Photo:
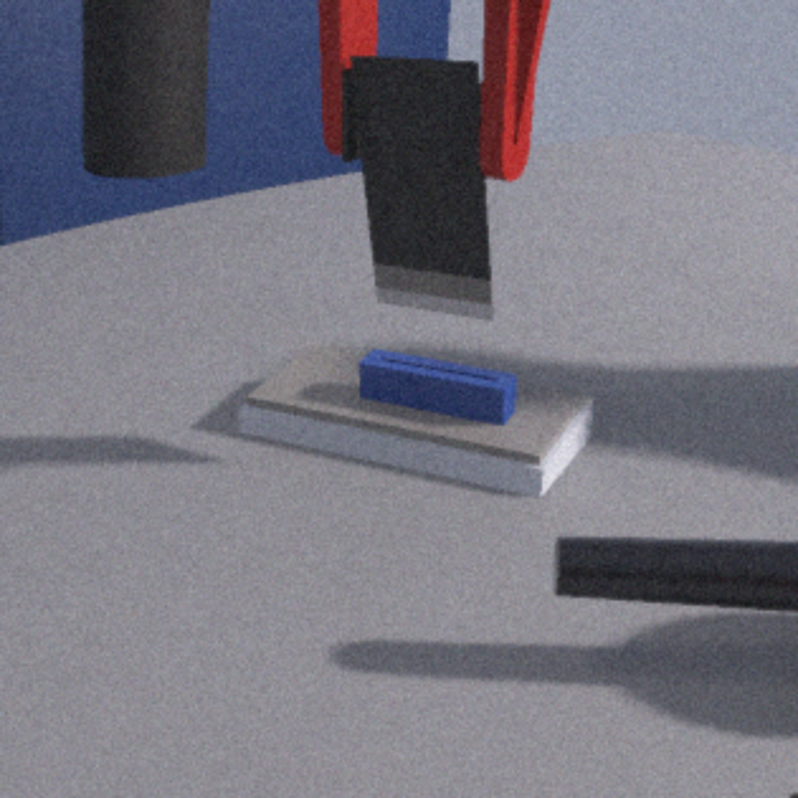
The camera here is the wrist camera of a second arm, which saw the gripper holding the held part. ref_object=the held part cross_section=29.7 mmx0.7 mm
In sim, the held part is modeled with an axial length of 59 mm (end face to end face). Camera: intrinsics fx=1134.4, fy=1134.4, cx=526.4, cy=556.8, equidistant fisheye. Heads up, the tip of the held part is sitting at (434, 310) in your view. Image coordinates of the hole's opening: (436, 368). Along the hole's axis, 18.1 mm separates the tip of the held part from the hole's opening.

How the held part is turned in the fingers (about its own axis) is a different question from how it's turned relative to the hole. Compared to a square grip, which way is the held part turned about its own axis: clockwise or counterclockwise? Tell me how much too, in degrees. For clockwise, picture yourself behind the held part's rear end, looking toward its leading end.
0.8 degrees counterclockwise

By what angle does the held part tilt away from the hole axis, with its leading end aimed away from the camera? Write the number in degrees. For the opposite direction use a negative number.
+5.6

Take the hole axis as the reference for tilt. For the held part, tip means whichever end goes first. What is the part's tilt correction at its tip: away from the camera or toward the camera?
The tip needs 5.6° toward the camera.

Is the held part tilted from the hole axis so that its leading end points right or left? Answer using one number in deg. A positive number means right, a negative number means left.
+4.9

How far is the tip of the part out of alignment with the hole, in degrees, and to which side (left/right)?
4.9 degrees, right

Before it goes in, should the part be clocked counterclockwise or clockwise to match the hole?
counterclockwise

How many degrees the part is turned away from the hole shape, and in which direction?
4.0° clockwise

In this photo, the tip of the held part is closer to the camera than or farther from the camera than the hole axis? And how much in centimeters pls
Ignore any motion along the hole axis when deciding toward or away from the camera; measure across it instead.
0.78 cm closer

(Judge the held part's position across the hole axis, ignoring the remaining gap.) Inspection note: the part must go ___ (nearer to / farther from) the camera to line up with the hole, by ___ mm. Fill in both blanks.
Farther from, 7.8 mm

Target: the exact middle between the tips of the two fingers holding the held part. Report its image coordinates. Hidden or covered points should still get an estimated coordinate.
(424, 165)

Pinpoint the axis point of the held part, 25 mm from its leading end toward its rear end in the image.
(425, 209)

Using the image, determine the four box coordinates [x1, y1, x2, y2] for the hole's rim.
[378, 357, 496, 380]

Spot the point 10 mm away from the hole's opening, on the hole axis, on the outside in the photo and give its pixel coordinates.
(436, 330)

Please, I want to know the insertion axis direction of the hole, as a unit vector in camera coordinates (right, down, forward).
[-0.04, 0.82, 0.57]

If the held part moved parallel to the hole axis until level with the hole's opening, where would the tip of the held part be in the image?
(434, 382)
